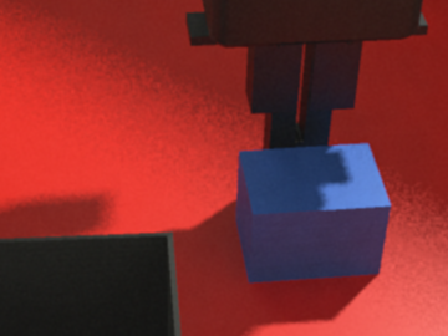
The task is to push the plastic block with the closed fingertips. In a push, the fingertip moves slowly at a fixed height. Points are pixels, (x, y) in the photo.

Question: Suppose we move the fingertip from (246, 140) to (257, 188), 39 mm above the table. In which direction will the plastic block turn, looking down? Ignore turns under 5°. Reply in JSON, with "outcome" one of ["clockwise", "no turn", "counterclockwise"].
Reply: {"outcome": "counterclockwise"}
